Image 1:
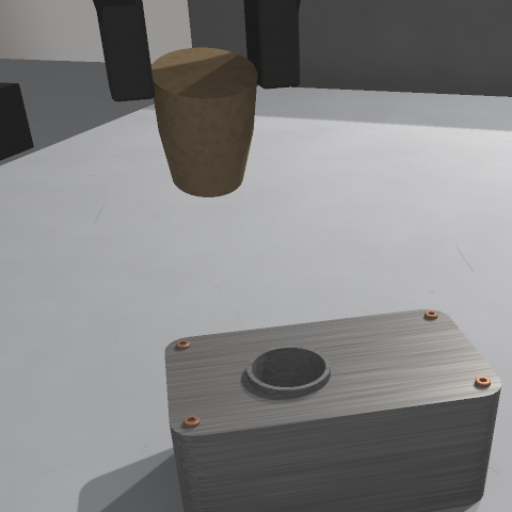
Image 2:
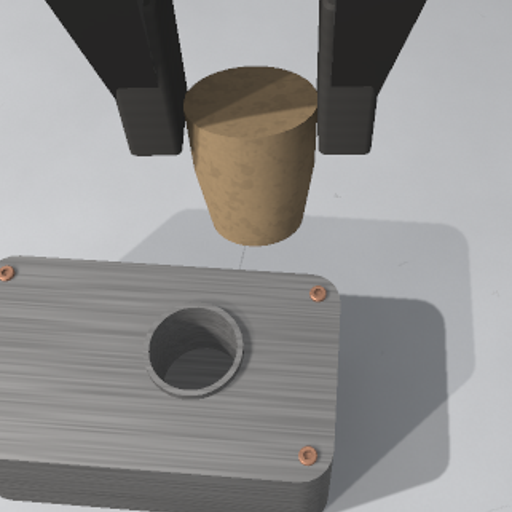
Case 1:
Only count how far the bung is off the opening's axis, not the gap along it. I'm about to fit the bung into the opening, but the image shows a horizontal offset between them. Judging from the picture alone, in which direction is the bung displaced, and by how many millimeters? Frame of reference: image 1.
Left, 16.4 mm.
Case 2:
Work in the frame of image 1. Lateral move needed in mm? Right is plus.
16.4 mm
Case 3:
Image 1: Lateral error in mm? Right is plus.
-16.4 mm
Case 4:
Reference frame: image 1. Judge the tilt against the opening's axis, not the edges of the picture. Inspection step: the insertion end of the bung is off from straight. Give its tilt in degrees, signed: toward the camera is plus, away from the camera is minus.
-17°
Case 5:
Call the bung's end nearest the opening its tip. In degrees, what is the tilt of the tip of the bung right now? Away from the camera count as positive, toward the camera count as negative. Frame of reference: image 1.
+17°
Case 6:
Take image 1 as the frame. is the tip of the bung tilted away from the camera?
yes
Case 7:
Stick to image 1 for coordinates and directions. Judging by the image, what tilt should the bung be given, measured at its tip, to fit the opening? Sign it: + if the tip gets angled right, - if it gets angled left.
4°
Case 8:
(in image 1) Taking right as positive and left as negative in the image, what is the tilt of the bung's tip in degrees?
-4°
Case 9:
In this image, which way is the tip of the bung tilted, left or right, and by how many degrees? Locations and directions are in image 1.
Left, 4 degrees
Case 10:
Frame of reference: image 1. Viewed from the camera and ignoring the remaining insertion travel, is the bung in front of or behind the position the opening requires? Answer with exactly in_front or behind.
in_front
